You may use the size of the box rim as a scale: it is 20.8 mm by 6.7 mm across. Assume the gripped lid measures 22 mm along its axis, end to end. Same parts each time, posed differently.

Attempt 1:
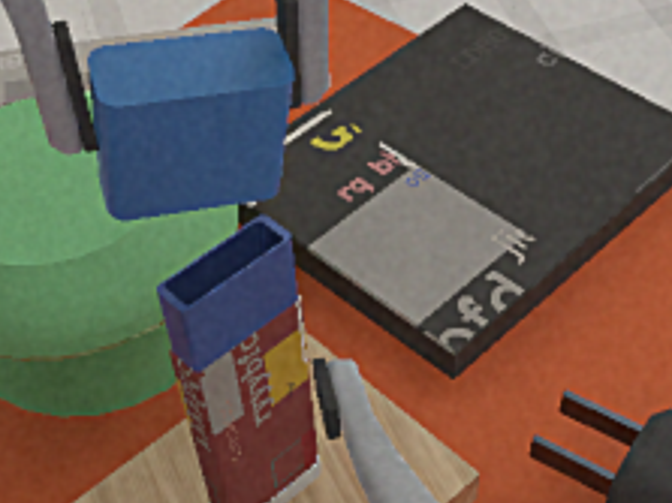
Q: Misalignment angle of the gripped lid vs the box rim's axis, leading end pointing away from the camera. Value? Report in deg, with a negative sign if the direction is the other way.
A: 9

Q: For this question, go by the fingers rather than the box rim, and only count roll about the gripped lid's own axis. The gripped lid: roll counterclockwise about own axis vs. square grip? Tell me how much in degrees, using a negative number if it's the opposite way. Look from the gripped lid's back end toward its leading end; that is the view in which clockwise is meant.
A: 0

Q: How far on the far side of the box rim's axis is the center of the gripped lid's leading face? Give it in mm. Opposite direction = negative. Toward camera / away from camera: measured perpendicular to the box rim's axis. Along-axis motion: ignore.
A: 3.9

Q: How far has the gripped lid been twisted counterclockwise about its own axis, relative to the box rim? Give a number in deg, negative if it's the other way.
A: -26

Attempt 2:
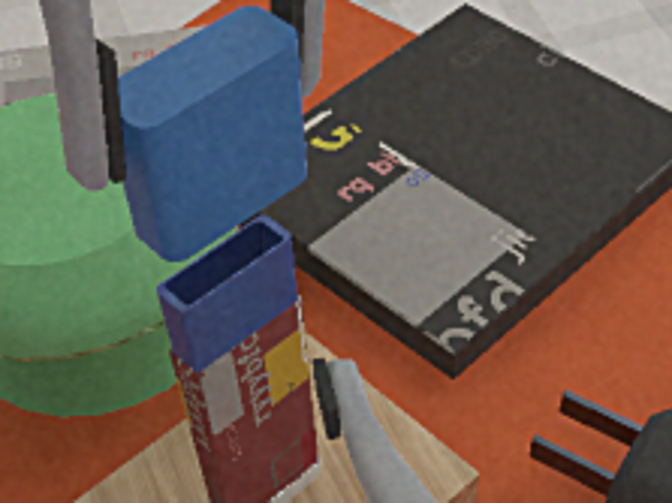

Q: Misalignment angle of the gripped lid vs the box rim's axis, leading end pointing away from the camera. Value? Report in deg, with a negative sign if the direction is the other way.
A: 0

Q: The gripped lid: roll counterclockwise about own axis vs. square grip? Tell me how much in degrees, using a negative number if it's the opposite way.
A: 0

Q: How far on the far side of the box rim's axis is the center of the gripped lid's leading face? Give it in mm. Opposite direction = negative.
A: -4.2

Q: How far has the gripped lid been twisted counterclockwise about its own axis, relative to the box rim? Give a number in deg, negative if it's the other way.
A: 0

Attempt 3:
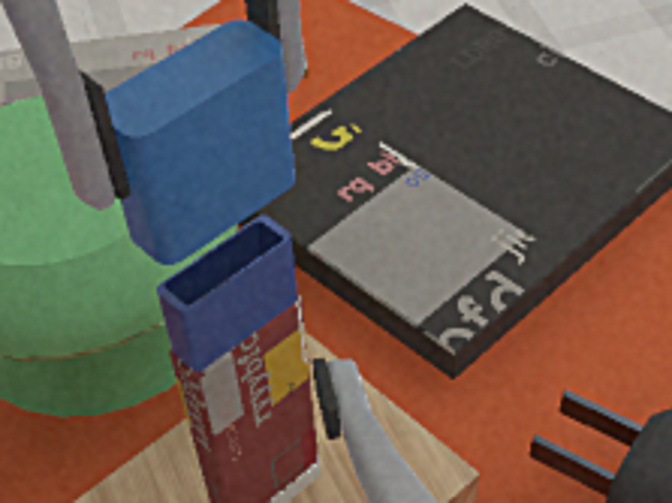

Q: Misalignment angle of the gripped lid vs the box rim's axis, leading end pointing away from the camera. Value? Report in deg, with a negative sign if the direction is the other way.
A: 0

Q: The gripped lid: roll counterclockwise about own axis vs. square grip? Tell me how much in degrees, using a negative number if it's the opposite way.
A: 0

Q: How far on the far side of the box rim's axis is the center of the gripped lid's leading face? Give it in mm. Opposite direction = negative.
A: 0.0

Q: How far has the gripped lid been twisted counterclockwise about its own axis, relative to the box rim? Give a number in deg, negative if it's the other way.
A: 0

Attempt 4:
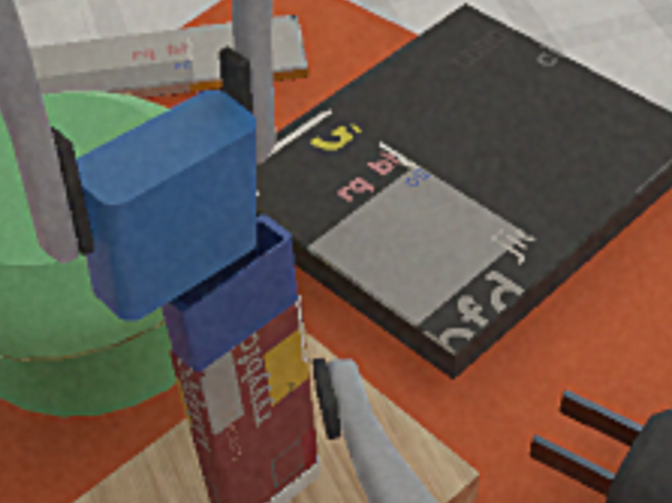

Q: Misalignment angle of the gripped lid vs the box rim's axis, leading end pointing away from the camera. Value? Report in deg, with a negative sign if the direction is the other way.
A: 2

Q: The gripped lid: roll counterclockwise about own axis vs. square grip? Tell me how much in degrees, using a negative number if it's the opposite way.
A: 2

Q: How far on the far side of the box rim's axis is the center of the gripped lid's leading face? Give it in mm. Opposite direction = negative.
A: -2.4

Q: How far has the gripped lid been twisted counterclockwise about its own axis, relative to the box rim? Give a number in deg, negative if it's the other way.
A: 0

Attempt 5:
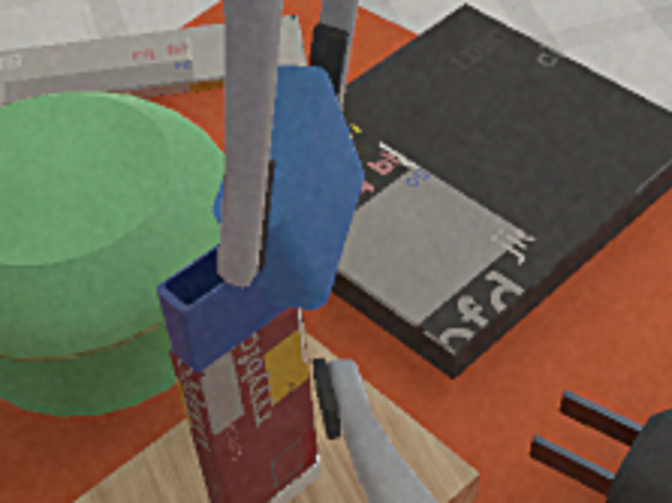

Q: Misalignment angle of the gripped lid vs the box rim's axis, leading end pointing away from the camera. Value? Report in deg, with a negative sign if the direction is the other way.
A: 11

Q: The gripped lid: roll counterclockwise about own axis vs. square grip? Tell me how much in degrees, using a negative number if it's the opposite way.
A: -2

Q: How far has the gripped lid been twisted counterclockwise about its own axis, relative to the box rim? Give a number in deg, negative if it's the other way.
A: 29

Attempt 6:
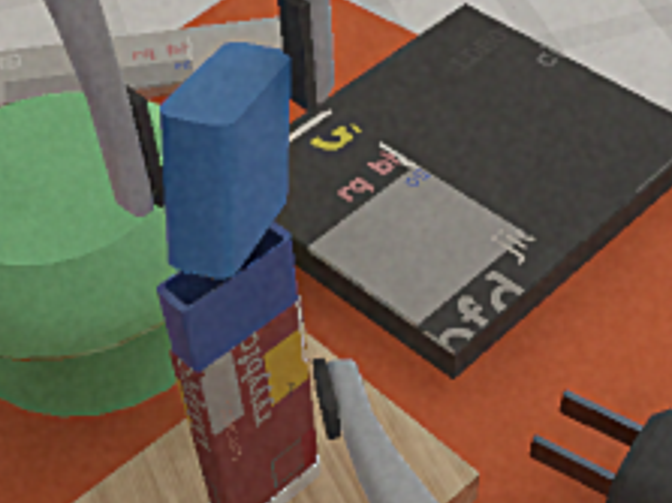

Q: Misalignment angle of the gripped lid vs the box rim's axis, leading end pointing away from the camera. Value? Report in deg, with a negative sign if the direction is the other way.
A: -12

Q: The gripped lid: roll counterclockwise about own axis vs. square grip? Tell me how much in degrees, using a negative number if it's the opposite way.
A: 30

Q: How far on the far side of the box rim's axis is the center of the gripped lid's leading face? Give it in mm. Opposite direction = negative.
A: -1.1

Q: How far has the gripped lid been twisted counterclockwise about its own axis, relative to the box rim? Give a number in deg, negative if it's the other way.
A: 29

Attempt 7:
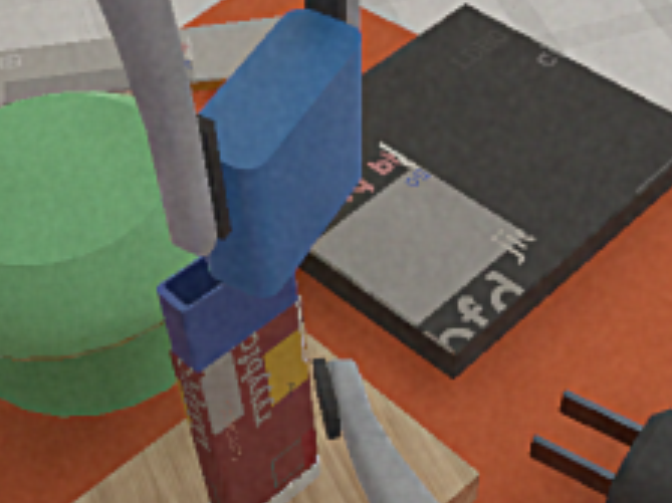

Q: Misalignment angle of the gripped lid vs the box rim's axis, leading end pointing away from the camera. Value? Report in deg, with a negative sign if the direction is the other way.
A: 5

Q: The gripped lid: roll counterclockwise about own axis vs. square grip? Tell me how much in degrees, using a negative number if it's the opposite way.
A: 0

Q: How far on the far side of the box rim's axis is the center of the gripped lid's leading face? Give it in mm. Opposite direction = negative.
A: -13.7

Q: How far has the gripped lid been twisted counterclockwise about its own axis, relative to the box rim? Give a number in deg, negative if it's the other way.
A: 17

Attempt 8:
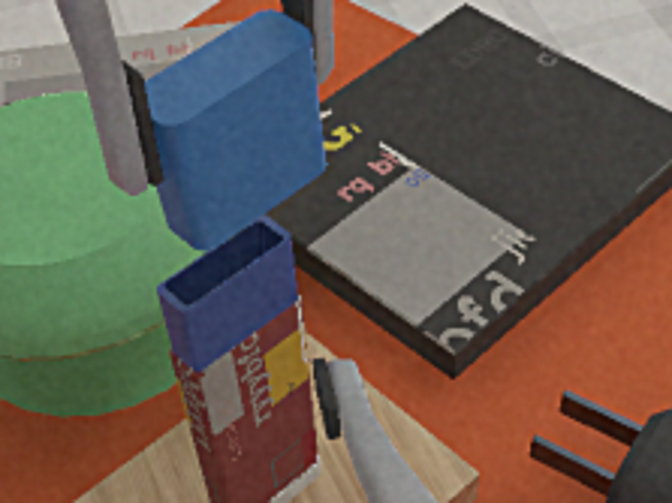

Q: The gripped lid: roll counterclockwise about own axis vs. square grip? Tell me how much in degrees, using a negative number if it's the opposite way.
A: 0

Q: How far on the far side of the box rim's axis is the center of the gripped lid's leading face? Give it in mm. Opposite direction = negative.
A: 3.6

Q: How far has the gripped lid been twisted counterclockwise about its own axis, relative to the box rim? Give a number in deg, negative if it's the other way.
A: 0
